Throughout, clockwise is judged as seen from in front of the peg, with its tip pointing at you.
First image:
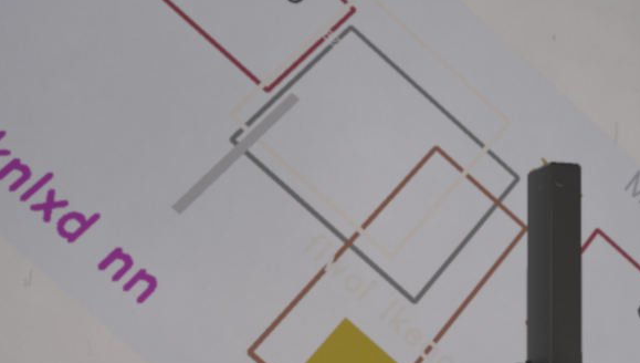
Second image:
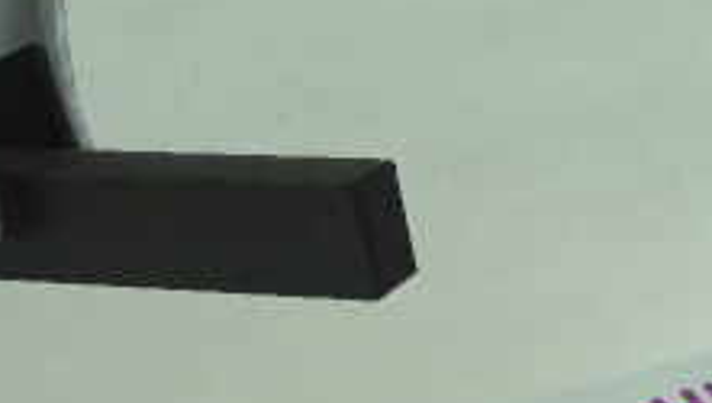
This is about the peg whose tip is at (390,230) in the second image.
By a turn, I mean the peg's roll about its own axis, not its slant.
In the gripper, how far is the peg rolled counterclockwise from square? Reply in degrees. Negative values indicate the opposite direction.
14.0
